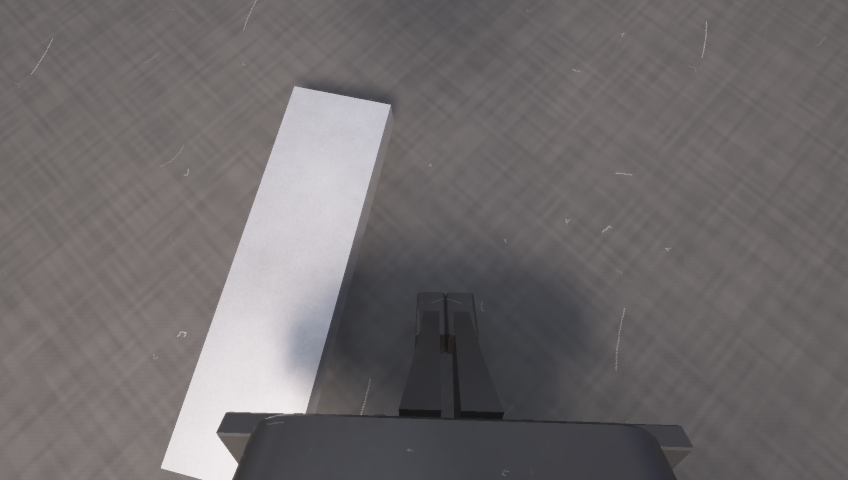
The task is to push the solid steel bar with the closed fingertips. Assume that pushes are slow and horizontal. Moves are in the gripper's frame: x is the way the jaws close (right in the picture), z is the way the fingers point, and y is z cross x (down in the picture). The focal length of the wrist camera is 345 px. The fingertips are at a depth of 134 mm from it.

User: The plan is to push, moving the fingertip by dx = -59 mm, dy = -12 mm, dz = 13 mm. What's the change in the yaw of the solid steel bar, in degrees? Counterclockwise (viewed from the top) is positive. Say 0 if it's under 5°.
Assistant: 11
